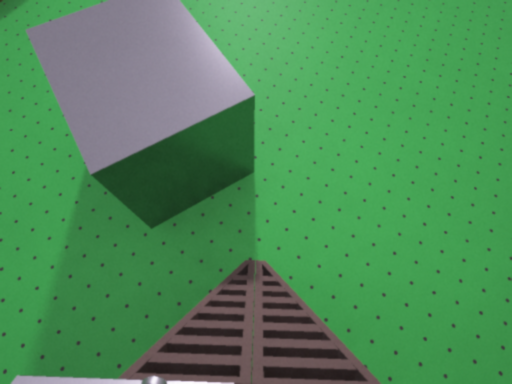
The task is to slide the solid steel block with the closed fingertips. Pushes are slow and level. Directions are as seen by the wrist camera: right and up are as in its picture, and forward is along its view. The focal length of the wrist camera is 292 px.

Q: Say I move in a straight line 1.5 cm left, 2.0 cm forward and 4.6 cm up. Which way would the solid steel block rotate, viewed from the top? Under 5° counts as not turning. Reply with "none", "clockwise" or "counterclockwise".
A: counterclockwise

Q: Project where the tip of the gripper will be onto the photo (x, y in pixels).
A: (221, 152)

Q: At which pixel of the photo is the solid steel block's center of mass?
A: (157, 111)

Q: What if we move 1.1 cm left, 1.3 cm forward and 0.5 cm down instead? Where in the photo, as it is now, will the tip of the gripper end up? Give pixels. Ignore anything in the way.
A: (227, 273)

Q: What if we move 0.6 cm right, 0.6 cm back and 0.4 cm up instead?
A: (273, 261)

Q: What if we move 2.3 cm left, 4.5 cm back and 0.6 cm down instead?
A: (147, 349)
